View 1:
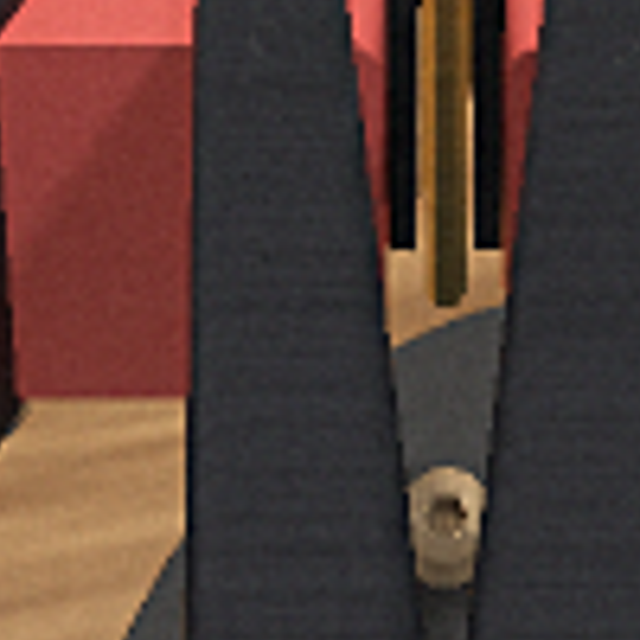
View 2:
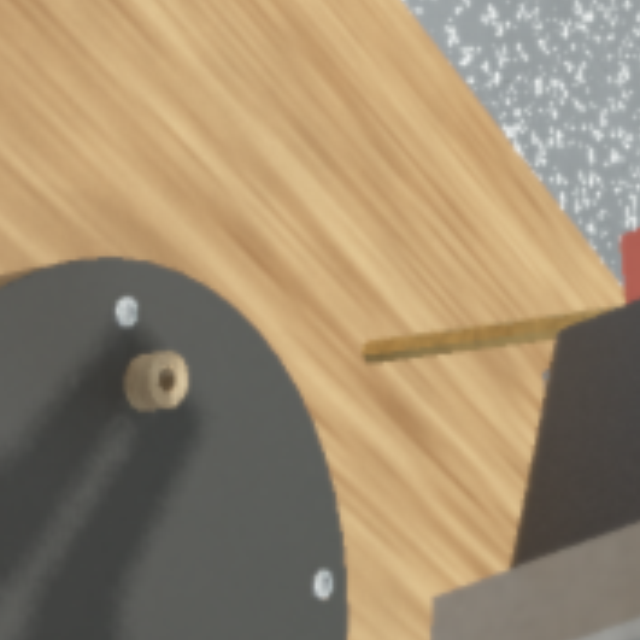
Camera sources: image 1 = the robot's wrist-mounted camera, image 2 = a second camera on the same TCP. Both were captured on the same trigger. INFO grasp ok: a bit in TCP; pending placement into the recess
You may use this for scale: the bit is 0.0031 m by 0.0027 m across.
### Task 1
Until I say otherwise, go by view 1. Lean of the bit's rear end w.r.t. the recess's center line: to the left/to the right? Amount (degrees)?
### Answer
0°
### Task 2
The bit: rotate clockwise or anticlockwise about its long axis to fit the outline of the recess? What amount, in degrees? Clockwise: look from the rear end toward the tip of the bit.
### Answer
Can't tell exactly from this view: probably between 13° clockwise and 27° anticlockwise. A closer look or another angle would help.
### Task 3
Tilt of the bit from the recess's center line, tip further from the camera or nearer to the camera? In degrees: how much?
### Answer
0°
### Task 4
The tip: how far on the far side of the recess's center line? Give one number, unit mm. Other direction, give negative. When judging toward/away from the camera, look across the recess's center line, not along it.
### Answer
0.0
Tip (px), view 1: (445, 292)
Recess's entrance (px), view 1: (446, 513)
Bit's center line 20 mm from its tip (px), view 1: (445, 137)
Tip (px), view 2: (367, 352)
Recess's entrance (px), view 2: (168, 379)
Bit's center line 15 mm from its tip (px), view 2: (464, 339)
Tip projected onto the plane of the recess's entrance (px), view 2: (168, 379)
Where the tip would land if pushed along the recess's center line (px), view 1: (446, 514)
